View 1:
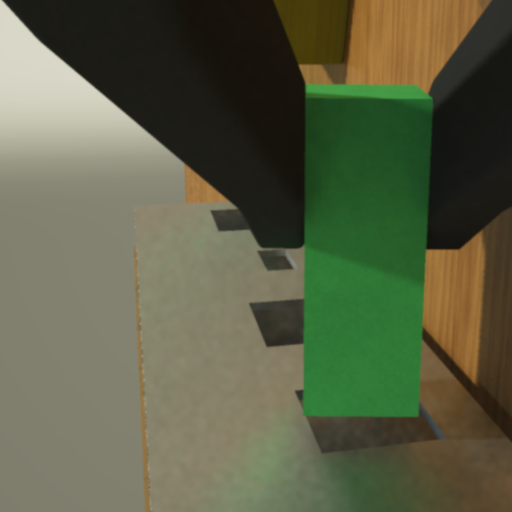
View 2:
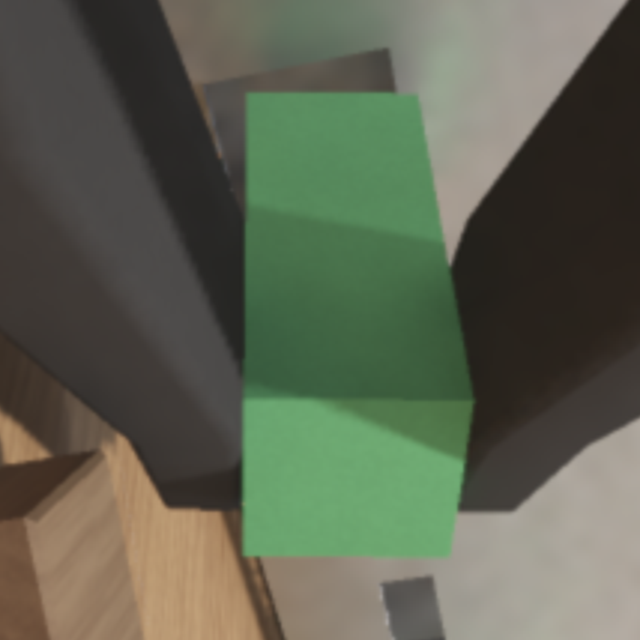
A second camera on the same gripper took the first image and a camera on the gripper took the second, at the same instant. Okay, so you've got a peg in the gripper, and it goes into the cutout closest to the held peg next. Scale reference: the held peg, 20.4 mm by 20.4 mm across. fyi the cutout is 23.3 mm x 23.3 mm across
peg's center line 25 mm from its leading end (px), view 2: (337, 285)
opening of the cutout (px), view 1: (366, 413)
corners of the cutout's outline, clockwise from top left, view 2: (202, 84), (389, 47), (415, 207), (243, 238)
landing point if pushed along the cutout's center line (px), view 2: (327, 145)
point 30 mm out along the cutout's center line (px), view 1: (370, 264)
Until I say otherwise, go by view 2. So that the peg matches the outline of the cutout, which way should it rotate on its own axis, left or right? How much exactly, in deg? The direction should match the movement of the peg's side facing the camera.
13° left
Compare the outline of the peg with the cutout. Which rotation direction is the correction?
Counterclockwise
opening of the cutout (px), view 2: (312, 147)
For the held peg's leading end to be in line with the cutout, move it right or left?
left
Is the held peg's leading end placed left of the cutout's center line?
no
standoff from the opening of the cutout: 5.3 mm
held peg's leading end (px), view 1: (357, 388)
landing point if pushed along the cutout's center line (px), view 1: (356, 414)
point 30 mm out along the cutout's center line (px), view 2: (320, 286)
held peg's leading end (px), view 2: (328, 167)
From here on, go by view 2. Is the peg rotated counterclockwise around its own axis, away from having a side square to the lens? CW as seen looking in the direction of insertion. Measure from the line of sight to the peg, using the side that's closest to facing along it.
no
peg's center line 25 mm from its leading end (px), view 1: (360, 263)
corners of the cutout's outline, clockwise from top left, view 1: (294, 390), (403, 379), (446, 438), (321, 453)
